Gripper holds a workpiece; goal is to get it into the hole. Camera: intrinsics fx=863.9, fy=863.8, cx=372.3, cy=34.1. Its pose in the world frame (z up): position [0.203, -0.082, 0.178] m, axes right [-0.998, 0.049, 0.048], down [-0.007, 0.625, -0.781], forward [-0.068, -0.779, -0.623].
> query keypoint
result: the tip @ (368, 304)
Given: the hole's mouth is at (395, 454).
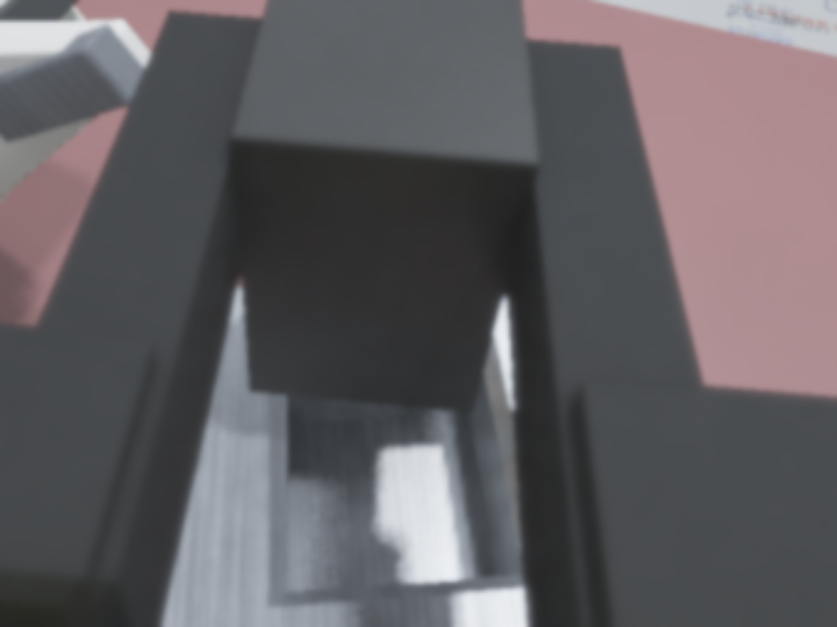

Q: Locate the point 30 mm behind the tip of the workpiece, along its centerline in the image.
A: (385, 124)

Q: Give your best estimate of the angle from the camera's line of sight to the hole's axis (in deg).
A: 26°

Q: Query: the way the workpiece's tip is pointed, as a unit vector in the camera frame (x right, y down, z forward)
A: [-0.05, 0.76, 0.65]

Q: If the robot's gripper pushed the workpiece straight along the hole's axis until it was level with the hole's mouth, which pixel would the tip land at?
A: (363, 368)

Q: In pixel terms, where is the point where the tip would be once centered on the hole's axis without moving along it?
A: (404, 393)

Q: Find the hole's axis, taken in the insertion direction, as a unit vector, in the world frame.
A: [0.00, 0.00, -1.00]

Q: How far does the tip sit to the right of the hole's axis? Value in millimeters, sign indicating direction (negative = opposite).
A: -5

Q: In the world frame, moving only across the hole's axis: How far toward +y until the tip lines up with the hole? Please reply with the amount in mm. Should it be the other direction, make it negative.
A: 11

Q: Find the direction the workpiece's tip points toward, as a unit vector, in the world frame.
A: [0.01, -0.03, -1.00]

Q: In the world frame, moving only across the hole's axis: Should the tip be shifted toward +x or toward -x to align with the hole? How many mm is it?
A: -x, 3 mm

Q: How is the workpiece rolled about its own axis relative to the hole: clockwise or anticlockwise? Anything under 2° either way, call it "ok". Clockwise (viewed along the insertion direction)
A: Clockwise

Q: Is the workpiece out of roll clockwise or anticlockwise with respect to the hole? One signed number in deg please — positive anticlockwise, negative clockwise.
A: -9

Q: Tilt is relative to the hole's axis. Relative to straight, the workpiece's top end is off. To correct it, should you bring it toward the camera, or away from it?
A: away

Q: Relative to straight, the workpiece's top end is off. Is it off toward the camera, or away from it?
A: toward

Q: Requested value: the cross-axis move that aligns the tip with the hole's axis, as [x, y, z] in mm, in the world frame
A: [-3.3, 10.9, 0.0]

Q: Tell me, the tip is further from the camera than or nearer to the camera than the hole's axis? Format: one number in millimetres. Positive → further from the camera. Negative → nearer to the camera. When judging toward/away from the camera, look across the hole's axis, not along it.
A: 10

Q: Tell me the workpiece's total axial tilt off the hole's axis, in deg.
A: 2°
